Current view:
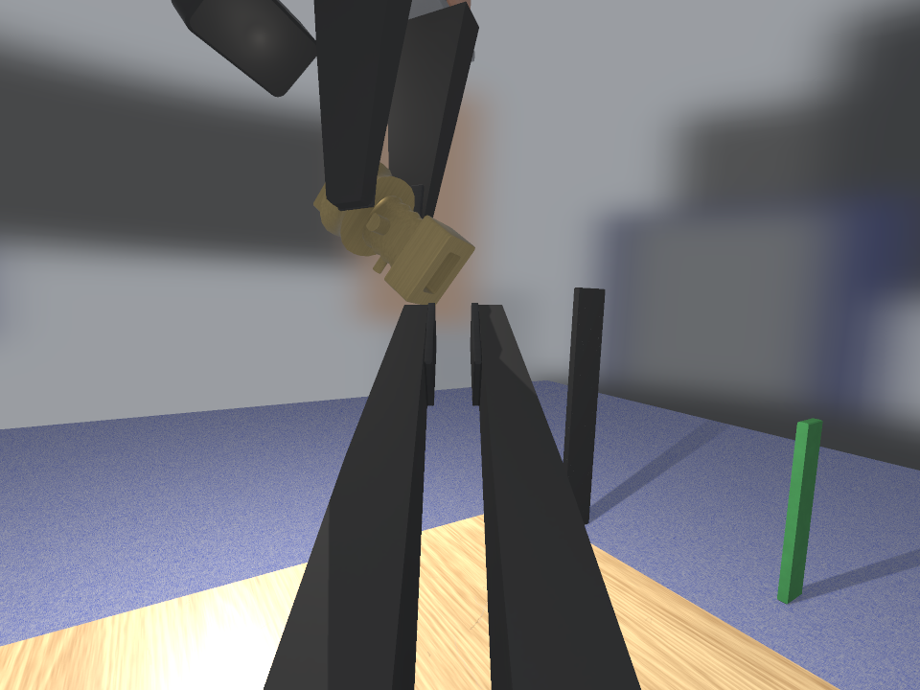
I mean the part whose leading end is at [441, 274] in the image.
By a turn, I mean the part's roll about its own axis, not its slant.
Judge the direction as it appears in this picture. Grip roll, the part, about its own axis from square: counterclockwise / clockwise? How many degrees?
6.0° counterclockwise
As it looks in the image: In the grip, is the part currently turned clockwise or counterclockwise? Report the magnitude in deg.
6.0° counterclockwise
